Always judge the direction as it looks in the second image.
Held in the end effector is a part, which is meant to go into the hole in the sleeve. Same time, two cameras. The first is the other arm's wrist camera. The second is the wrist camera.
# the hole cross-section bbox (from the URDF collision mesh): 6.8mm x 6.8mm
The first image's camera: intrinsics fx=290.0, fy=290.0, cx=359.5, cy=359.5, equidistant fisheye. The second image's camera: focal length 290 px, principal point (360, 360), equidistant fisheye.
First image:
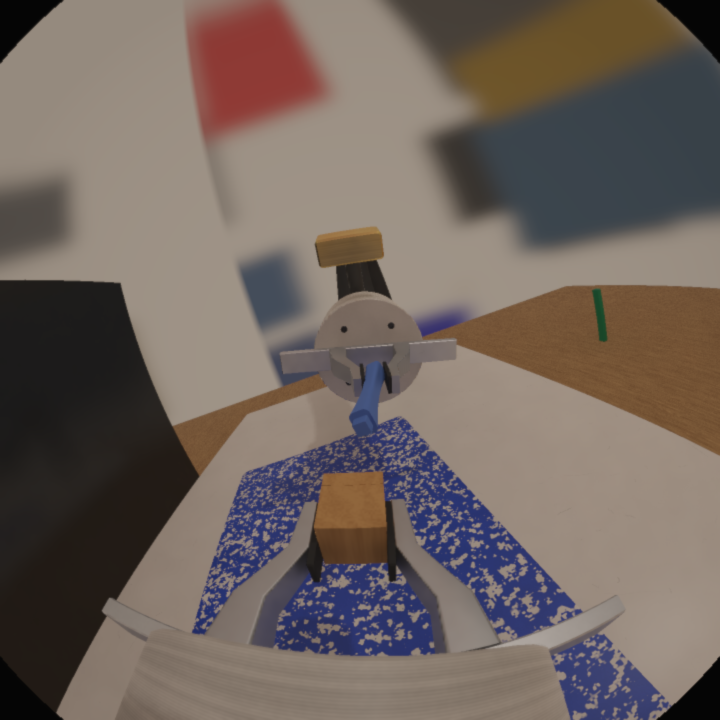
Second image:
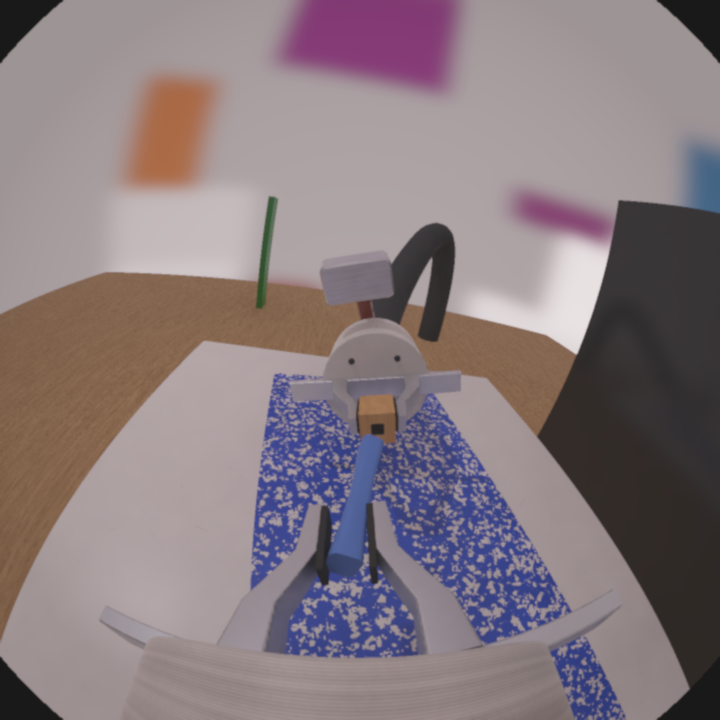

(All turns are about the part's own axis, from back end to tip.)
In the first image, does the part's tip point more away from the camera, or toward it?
Toward

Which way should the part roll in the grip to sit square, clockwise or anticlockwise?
Anticlockwise
